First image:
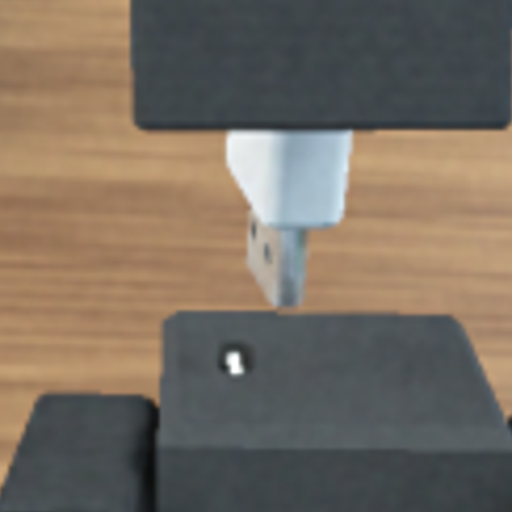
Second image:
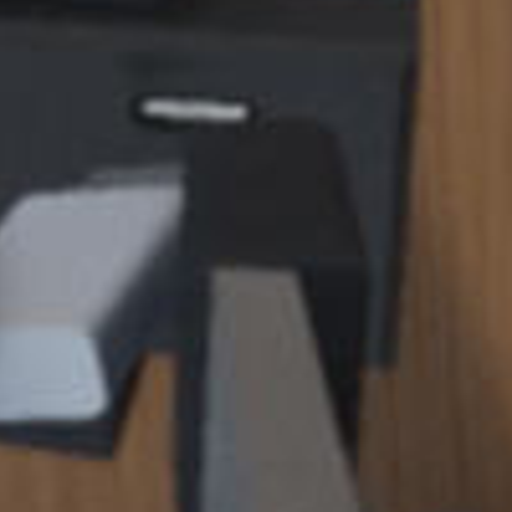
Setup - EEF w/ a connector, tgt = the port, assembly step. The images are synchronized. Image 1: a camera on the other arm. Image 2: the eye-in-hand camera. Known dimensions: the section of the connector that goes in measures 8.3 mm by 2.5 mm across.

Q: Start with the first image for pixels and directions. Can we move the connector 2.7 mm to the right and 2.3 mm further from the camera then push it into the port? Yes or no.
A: No. That move goes the wrong way. Swing the connector's tail end 3 degrees to the left and 13 degrees further from the camera, pivoting on its leading end. Twist it 14 degrees clockwise, as seen from its tail end. Shift the connector 2.7 mm to the left and 2.3 mm further from the camera. Then guide it straight in.
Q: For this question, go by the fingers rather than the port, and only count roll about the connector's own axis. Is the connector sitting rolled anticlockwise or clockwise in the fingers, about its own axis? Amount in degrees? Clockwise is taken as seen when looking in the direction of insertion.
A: 15 degrees anticlockwise
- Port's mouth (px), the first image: (235, 356)
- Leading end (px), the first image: (273, 283)
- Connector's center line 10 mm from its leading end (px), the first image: (286, 153)
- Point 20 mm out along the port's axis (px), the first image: (240, 80)
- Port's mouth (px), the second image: (193, 114)
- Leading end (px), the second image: (148, 183)
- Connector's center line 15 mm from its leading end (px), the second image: (70, 284)
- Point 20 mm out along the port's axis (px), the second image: (170, 235)
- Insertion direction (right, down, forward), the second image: [0.11, -0.41, 0.91]
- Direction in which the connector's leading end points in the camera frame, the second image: [0.34, -0.43, 0.84]
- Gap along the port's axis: 6.1 mm
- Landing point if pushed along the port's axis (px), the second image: (156, 148)
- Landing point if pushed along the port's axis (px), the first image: (271, 366)
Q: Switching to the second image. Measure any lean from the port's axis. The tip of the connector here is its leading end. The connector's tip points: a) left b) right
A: b
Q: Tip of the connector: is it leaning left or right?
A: Right.
